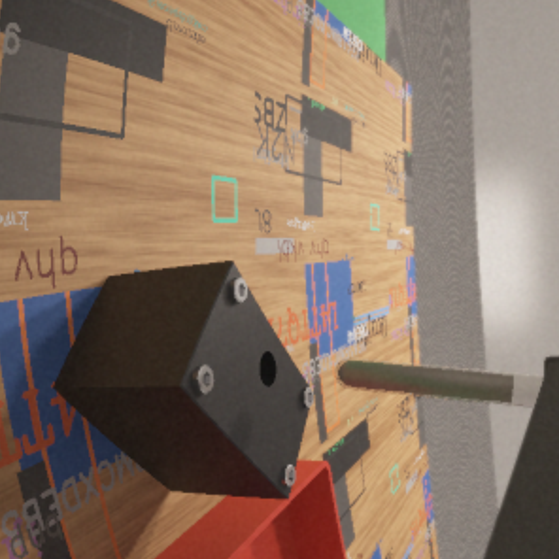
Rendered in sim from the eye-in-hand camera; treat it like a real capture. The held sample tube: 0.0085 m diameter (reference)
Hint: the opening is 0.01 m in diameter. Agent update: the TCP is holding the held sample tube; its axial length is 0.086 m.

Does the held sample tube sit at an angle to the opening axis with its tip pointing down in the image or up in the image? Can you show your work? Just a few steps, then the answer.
Tip at (336, 371)
50 mm back along its center line: (519, 389)
If it were straight, that would be at (519, 368)
The difference has a component of 21.8 px down in the image
At about 3.87 px/mm, that's 21.8 / 3.87 = 5.6 mm
Its back end leans asin(5.6 / 50) = 6° that way, so its tip points up in the image
So: Up
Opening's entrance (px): (268, 369)
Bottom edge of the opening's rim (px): (268, 386)
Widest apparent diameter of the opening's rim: 36 px
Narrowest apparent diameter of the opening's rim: 17 px
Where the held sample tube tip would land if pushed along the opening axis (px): (269, 373)
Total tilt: 8 degrees
